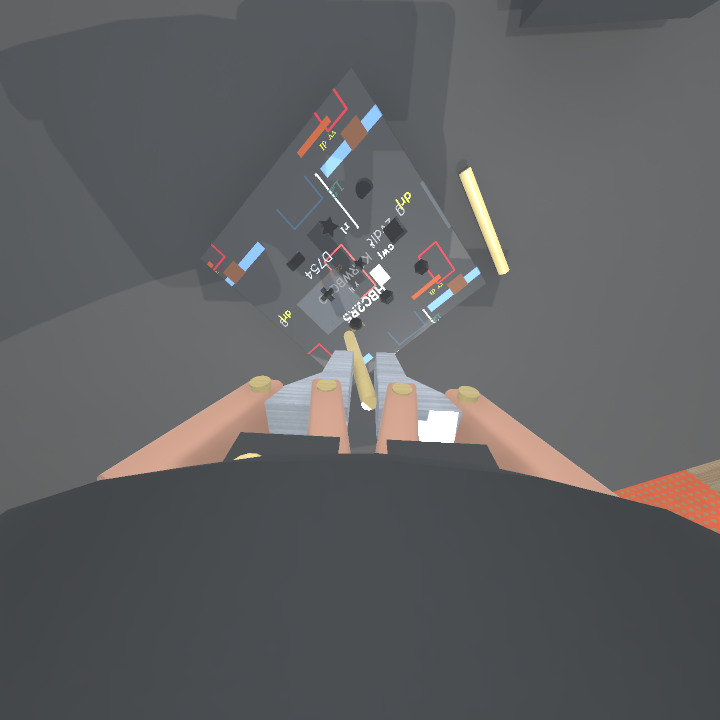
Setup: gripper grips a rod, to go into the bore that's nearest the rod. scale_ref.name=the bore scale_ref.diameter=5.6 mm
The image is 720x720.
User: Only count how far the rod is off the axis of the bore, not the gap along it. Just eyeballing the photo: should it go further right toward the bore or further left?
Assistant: It should go further right.

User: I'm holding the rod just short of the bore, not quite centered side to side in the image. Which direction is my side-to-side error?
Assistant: Leftward.

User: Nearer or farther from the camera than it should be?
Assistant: farther

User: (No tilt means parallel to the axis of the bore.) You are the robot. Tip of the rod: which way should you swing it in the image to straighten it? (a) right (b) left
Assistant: a
